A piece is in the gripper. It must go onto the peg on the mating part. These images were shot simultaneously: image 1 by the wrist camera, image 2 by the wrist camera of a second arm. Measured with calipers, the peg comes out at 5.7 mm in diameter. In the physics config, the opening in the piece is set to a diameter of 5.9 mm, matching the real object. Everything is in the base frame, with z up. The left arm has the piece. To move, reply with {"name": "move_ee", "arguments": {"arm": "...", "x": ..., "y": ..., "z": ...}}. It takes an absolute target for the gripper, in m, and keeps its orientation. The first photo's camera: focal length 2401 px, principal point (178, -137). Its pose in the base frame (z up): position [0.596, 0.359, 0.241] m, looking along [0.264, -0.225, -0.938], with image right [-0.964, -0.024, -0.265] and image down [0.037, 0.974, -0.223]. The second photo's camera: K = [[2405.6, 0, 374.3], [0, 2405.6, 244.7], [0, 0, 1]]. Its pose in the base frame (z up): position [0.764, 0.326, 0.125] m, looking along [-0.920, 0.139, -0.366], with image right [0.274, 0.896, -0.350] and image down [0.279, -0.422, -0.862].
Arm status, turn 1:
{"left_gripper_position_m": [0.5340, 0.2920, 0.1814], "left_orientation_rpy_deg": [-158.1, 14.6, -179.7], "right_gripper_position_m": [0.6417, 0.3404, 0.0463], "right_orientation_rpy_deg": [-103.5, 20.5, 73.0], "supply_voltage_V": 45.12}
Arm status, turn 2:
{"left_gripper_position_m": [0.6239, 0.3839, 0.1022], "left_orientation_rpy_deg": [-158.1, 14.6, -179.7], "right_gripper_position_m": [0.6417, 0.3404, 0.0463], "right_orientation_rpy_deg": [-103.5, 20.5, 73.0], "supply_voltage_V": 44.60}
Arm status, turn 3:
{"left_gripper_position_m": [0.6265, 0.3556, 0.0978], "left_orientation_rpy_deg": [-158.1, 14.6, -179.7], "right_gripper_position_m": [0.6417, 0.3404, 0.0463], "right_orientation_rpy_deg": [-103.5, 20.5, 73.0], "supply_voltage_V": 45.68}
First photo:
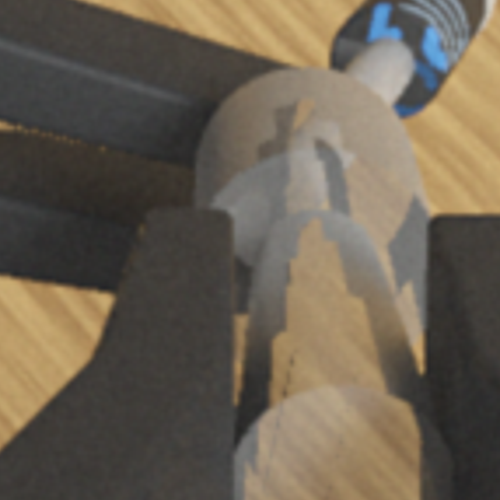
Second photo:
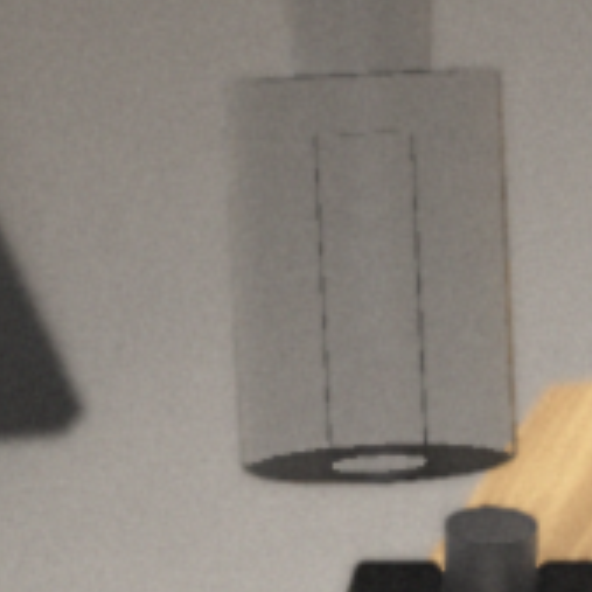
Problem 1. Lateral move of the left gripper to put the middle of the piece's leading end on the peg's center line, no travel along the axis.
{"name": "move_ee", "arguments": {"arm": "left", "x": 0.6312, "y": 0.3607, "z": 0.0958}}
